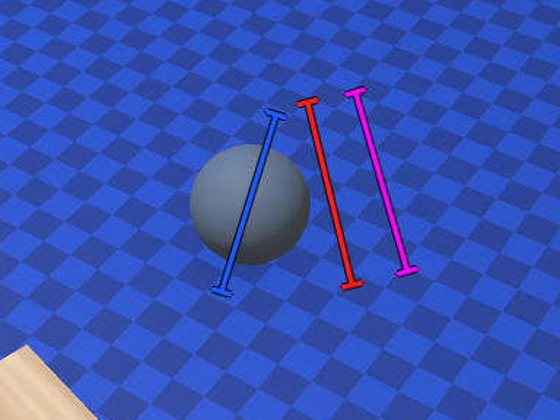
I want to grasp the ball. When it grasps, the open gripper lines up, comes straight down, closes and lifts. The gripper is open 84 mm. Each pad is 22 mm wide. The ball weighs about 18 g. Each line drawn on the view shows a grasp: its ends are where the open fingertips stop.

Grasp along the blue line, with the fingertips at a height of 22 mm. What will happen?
It's held firmly, and lifts cleanly.
